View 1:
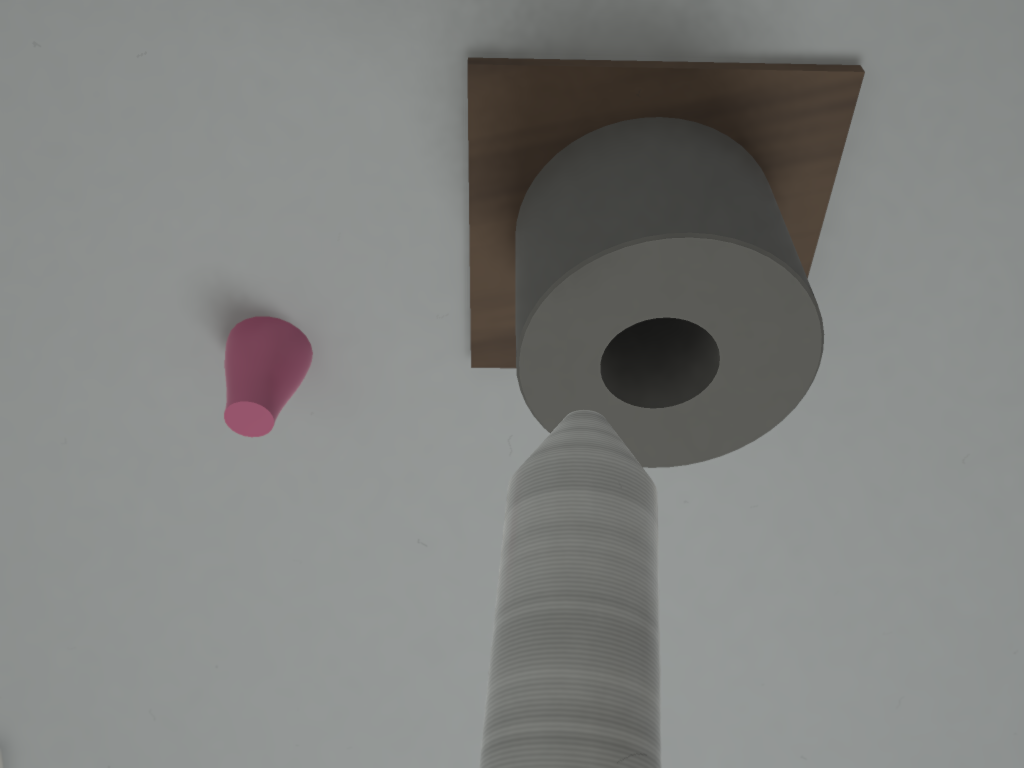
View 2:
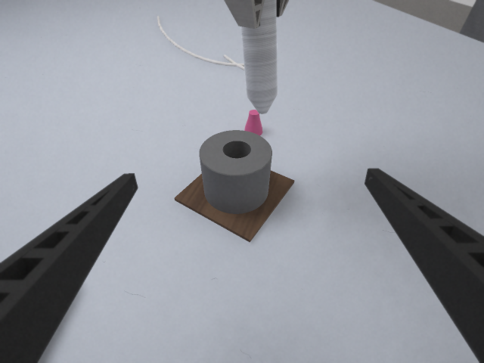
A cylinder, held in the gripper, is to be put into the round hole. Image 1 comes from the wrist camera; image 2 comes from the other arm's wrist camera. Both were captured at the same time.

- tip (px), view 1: (585, 422)
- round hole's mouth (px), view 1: (659, 364)
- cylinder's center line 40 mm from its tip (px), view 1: (573, 691)
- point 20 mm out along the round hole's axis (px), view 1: (674, 446)
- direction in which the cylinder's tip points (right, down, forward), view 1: [0.08, -0.78, 0.62]
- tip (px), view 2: (262, 112)
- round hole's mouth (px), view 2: (236, 149)
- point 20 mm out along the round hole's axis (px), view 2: (236, 126)
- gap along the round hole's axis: 26.8 mm
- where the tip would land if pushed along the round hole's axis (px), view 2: (260, 143)
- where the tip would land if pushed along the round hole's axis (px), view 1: (575, 311)

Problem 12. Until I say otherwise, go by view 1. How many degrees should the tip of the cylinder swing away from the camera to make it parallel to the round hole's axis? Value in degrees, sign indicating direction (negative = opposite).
9

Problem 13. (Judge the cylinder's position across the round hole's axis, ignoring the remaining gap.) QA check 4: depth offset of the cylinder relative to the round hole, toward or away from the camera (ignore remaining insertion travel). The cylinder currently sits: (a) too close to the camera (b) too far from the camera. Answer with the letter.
a

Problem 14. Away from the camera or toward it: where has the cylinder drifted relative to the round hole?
Toward it

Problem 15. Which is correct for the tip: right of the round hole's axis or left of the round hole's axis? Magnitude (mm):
left, 12.9 mm

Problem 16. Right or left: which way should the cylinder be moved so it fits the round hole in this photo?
right
